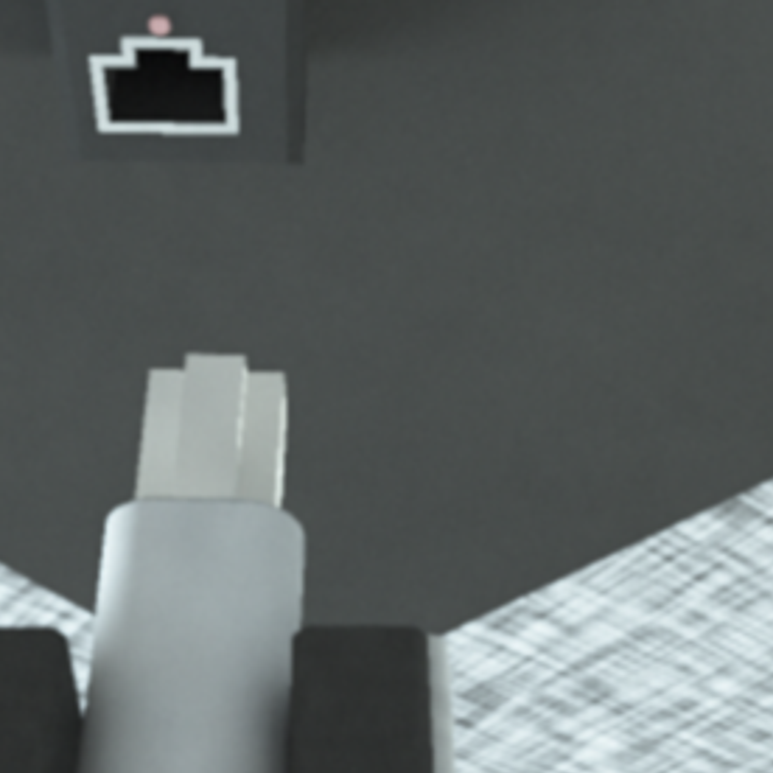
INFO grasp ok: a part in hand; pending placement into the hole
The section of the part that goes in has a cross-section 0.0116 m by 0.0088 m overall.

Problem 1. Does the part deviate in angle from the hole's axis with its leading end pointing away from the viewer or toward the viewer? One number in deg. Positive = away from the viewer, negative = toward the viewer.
-4
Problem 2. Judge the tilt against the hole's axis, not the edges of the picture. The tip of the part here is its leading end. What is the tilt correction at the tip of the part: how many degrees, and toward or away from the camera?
4° away from the camera
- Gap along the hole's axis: 39.6 mm
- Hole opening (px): (165, 95)
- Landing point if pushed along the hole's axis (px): (238, 97)
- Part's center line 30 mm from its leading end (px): (192, 694)
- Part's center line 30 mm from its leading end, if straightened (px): (200, 681)
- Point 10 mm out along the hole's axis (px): (158, 162)
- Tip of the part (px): (219, 392)
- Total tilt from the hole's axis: 4°
